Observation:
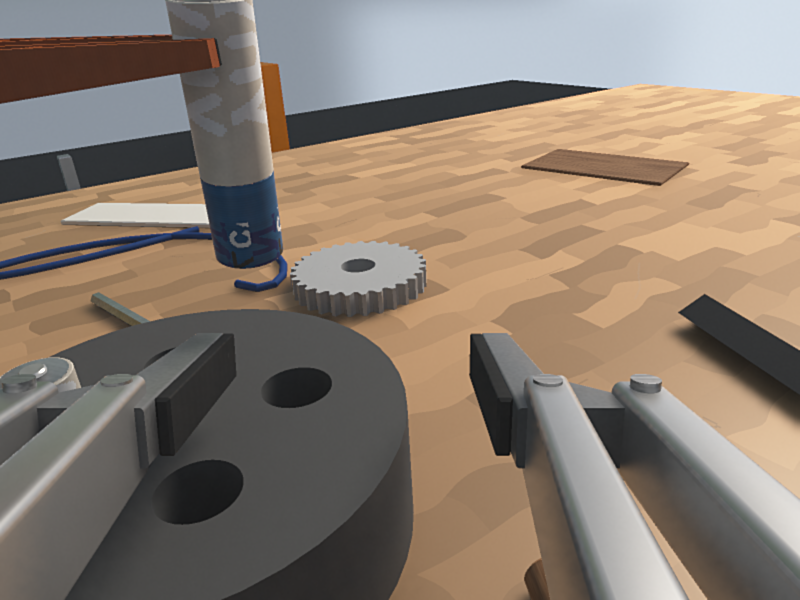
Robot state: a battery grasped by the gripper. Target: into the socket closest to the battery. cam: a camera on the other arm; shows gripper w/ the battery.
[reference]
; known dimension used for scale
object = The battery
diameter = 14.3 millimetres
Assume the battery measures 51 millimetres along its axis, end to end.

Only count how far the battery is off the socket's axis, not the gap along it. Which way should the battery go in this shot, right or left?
It should go right.

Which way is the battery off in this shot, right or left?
It's off to the left.

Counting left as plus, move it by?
-5.4 mm

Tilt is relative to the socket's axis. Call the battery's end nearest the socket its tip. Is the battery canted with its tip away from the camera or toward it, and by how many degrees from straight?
Tip away from the camera, 8°

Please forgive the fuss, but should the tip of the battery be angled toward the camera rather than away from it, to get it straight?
Yes

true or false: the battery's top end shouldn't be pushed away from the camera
false

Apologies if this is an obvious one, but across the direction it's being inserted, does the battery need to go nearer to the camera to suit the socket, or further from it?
nearer

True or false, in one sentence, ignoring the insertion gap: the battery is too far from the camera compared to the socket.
True, it is too far from the camera.

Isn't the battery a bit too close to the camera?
No
